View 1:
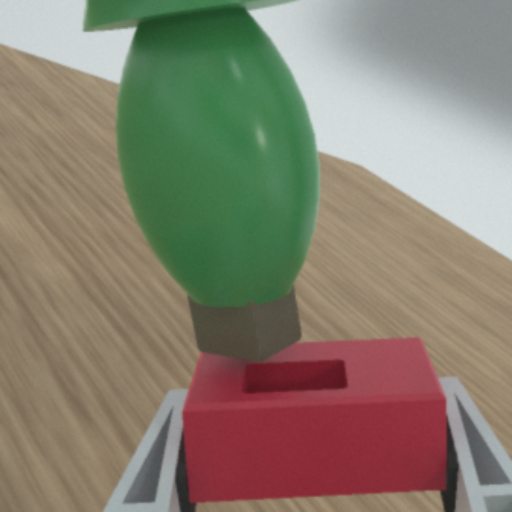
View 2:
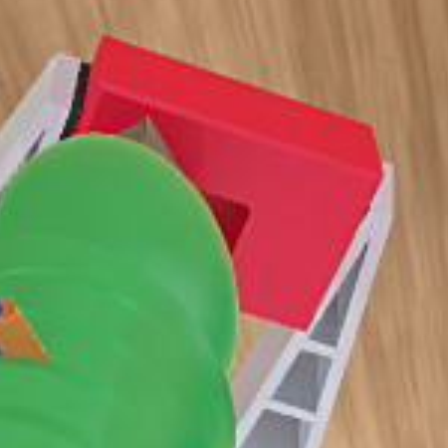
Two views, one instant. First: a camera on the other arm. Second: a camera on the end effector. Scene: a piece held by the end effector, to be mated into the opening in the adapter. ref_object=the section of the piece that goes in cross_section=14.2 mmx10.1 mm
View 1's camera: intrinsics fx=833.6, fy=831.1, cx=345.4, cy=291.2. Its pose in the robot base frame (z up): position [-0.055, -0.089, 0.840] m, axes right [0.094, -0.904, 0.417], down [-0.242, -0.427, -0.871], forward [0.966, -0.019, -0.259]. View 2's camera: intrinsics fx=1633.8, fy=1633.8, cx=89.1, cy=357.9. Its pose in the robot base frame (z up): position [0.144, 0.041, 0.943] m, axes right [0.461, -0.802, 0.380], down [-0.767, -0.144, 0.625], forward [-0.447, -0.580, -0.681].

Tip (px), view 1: [250, 346]
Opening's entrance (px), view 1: [295, 375]
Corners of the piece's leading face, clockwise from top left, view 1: [200, 352], [240, 331], [300, 340], [261, 362]
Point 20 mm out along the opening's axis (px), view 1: [289, 252]
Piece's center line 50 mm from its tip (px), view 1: [193, 28]
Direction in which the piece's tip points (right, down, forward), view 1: [0.13, 0.95, 0.29]
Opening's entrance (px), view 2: [178, 227]
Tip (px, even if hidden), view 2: [143, 179]
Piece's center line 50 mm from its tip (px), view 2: [90, 381]
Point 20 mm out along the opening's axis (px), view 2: [180, 305]
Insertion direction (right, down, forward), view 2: [0.04, -0.54, 0.84]
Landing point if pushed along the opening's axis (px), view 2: [143, 169]
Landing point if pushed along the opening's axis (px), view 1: [251, 362]
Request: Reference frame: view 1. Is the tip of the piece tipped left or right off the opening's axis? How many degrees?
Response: Right, 6 deg
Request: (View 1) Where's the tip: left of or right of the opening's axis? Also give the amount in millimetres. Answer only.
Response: Left, 7 mm
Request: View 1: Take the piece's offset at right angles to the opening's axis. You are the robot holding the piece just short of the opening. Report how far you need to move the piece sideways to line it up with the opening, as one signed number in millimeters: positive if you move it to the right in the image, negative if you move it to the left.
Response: +7 mm
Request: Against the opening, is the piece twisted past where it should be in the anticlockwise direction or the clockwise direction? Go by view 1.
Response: clockwise
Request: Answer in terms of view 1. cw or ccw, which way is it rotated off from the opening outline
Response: cw
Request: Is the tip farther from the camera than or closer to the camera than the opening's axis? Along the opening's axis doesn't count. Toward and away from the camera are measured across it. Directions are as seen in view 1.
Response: Farther
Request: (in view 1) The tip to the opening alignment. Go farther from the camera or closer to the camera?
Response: Closer
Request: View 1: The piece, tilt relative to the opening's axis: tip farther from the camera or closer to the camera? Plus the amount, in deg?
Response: Closer, 1 deg
